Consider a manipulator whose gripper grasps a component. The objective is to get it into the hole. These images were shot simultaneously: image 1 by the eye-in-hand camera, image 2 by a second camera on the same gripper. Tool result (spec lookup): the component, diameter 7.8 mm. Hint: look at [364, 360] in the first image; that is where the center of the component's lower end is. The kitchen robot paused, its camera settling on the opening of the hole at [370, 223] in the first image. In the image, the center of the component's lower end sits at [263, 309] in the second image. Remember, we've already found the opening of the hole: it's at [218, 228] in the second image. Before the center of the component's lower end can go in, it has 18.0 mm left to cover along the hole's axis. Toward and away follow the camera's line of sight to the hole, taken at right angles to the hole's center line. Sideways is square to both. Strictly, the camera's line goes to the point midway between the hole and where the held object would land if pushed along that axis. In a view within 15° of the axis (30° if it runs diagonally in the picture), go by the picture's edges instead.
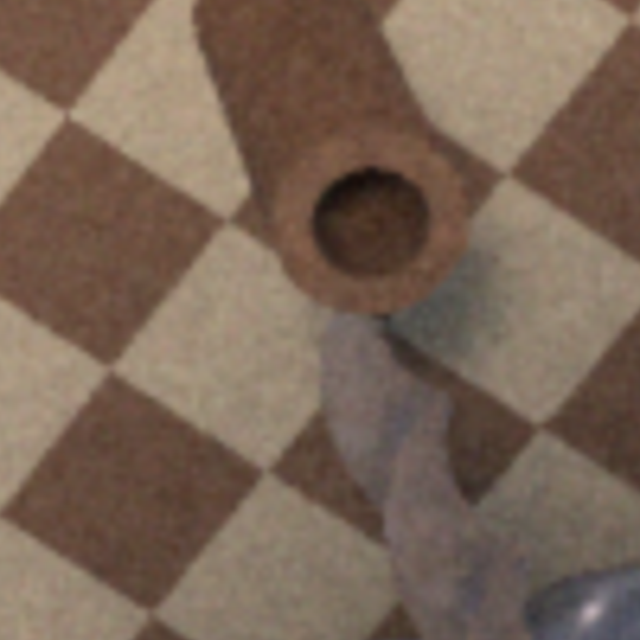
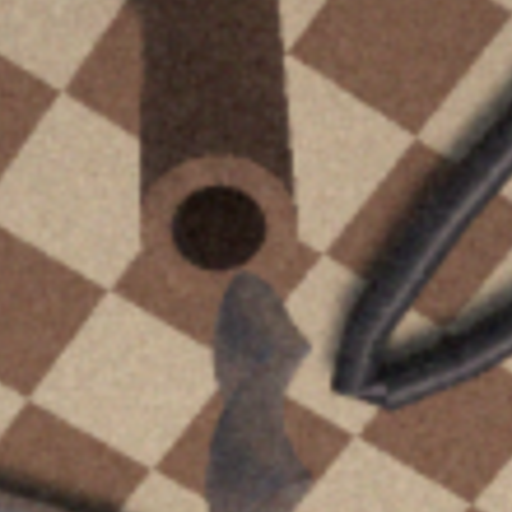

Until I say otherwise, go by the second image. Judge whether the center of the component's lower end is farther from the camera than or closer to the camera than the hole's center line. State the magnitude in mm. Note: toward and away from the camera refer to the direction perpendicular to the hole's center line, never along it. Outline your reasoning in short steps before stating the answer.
The second image: leading end at [263, 309], hole at [218, 228]
The first image: leading end at [364, 360], hole at [370, 223]
Let g be the gap along the axis, d the offset away from the second image's camera, and s the offset to the right in the second image
s ≈ 3.3 mm
In the second image it looks 6.4 mm out along the axis: 0.47 g + 0.88 d - 0.01 s = 6.4
In the first image it looks 7.8 mm out along the axis: 0.4 g - 0.85 d - 0.35 s = 7.8
Solving: g = 17.8 mm, d = -2.2 mm
So: Closer, 2.2 mm
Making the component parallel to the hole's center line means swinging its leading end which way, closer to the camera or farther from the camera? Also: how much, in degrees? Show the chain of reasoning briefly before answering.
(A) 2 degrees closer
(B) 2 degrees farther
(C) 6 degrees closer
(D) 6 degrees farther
If it were straight, the component would be seen about 30° from end-on
It's seen about 28° from end-on
Its tail end leans 30 - 28 = 2° closer to the camera, so its leading end points farther from the camera
So: A
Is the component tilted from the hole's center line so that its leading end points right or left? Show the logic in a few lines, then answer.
Leading end at [263, 309]
20 mm back along its center line: [260, 438]
If it were straight, that would be at [271, 446]
The difference has a component of 10.8 px left
At about 13.67 px/mm, that's 10.8 / 13.67 = 0.8 mm
Its tail end leans asin(0.8 / 20) = 2° that way, so its leading end points right
So: Right
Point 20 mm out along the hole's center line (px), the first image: [422, 339]
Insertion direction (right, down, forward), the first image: [0.04, -0.28, 0.96]
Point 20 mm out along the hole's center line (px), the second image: [222, 348]
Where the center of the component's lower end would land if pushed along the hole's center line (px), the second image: [256, 203]
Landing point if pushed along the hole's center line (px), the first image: [321, 255]
